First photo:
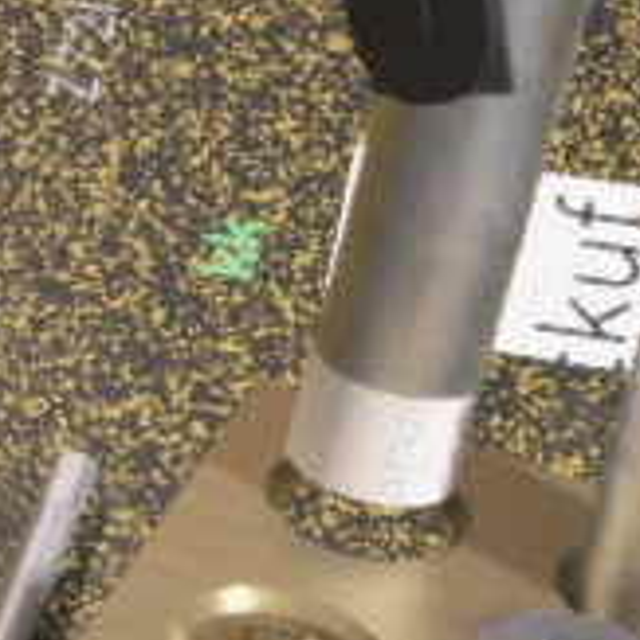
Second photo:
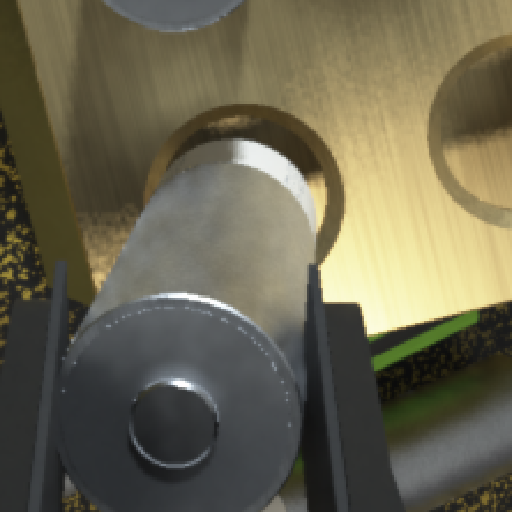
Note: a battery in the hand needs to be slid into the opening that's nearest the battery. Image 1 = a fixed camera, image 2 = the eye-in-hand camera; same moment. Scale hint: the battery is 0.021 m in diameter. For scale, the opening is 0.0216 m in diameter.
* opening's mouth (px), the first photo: (367, 503)
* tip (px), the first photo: (369, 467)
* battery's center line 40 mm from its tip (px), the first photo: (451, 168)
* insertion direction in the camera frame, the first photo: [-0.12, 0.79, 0.60]
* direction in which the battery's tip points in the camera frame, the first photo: [-0.18, 0.84, 0.52]
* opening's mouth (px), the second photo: (244, 202)
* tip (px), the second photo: (233, 221)
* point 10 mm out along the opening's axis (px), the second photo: (248, 220)
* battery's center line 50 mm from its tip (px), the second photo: (196, 344)
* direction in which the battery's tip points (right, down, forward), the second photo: [0.10, -0.12, 0.99]
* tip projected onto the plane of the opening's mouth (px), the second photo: (231, 214)
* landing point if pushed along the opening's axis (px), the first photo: (363, 493)
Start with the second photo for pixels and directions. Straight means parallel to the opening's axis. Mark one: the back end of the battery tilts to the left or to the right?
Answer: left
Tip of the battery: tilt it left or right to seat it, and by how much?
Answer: Left by 6°
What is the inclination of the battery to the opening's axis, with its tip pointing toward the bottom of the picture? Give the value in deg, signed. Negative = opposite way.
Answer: -1
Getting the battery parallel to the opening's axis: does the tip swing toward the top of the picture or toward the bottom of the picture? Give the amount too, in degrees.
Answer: down, 1°
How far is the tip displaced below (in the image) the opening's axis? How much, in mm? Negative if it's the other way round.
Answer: 2
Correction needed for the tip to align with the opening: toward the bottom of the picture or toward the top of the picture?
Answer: up
